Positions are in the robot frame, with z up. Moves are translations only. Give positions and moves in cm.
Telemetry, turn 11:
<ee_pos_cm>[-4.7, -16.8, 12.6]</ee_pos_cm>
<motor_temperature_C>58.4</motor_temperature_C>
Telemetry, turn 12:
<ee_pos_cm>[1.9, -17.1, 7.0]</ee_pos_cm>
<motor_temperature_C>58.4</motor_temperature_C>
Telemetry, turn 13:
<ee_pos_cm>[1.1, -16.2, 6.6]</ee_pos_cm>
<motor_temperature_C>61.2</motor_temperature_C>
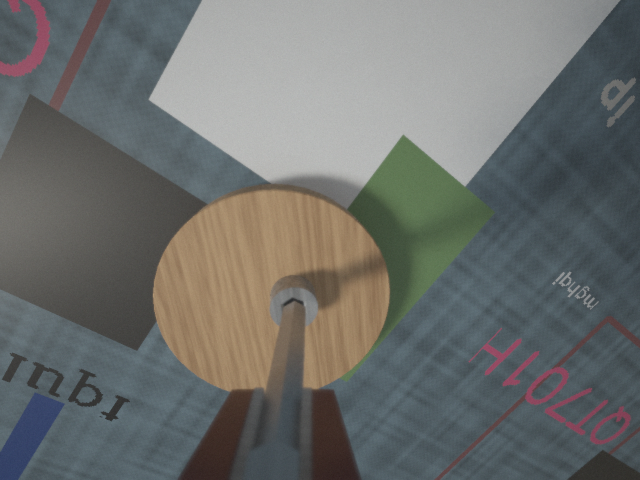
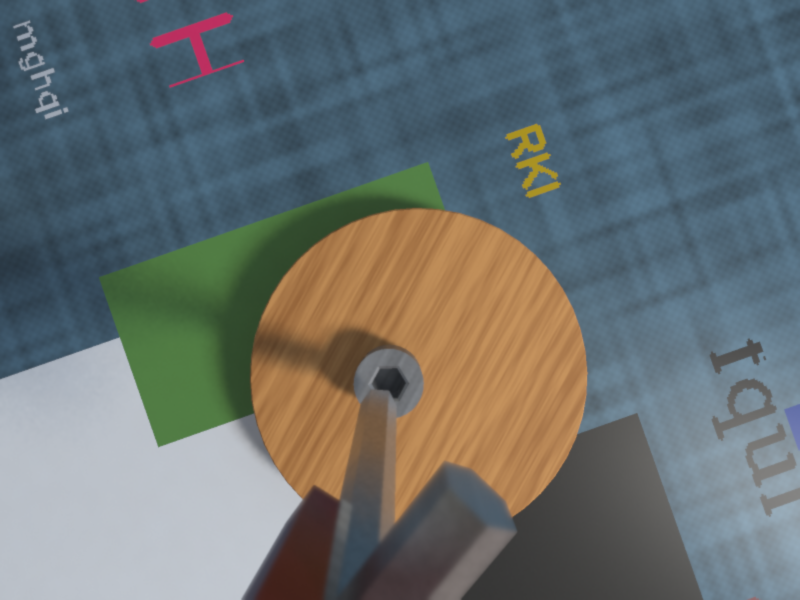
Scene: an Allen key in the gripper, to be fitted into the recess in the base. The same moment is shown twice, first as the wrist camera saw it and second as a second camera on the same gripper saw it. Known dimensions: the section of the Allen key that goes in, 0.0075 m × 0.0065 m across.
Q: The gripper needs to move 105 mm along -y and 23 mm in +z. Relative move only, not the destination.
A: [0.0, -10.5, 2.3]

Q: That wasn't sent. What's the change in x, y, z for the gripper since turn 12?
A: [-0.8, 0.9, -0.4]
